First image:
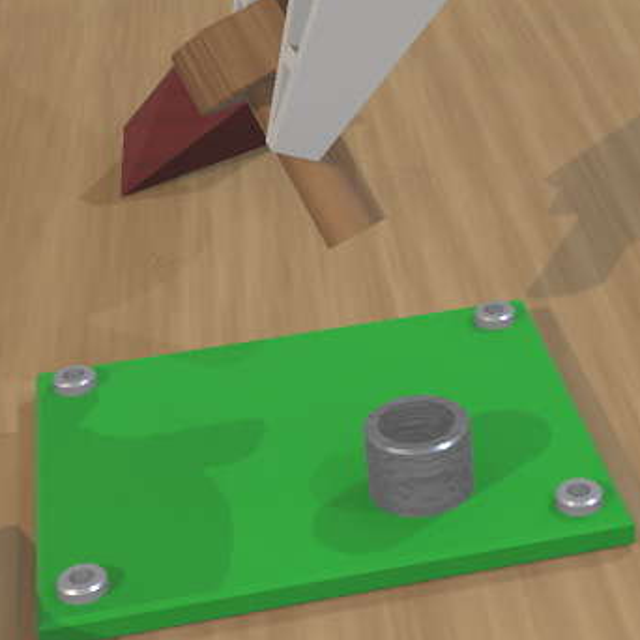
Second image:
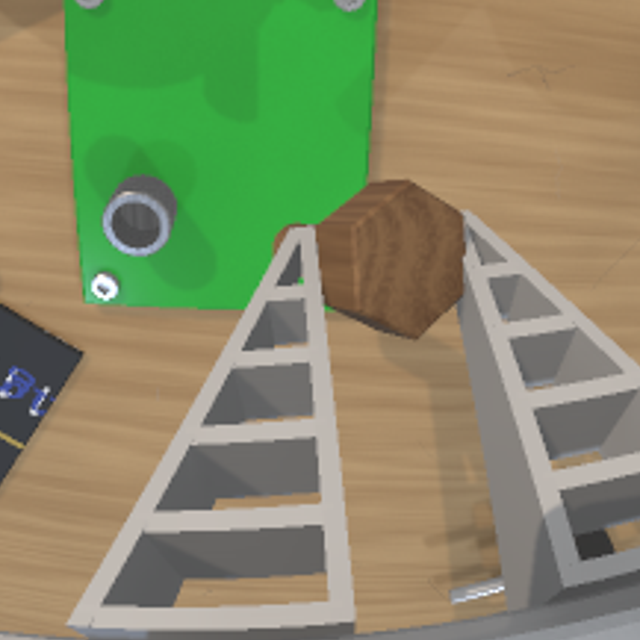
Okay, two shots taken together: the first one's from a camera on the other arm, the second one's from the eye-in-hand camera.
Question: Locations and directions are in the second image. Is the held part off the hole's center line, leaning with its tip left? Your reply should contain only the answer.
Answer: Yes

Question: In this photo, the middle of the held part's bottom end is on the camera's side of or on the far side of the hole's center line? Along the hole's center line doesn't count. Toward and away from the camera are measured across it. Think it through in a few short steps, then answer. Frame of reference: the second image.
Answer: The second image: tip at (295, 249), hole at (135, 225)
The first image: tip at (357, 233), hole at (416, 421)
Let g be the gap along the axis, d the offset away from the second image's camera, and s the offset to the right in the second image
s ≈ 28.4 mm
In the second image it looks -6.9 mm out along the axis: 0.44 g + 0.87 d - 0.22 s = -6.9
In the first image it looks 25.7 mm out along the axis: 0.84 g - 0.02 d + 0.54 s = 25.7
Solving: g = 12.2 mm, d = -6.9 mm
=> Camera's side

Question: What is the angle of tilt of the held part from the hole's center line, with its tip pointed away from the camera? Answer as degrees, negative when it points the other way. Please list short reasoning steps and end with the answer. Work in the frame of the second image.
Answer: Tip at (295, 249)
30 mm back along its center line: (402, 259)
If it were straight, that would be at (302, 348)
The difference has a component of 86.5 px towards the camera
At about 6.8 px/mm, that's 86.5 / 6.8 = 12.7 mm
Its rear end leans asin(12.7 / 30) = 25° that way, so its tip points away from the camera
=> 25

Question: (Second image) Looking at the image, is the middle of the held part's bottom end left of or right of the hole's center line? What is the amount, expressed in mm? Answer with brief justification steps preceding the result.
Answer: Tip at (295, 249), hole at (135, 225)
Gap along the axis ≈ 12.2 mm
Pushed straight in, it lands at (293, 220)
Its miss has a component of 154.9 px right
Scale that way ≈ 5.45 px/mm
Offset = 154.9 / 5.45 = 28.4 mm
=> 28.4 mm right
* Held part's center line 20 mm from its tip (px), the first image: (285, 102)
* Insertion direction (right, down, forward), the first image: [0.05, 0.90, 0.44]
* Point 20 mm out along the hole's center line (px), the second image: (114, 275)
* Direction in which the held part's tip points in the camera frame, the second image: [-0.43, 0.08, 0.90]
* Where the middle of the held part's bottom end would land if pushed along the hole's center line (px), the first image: (365, 312)

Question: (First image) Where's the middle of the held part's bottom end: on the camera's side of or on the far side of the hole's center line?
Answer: Far side
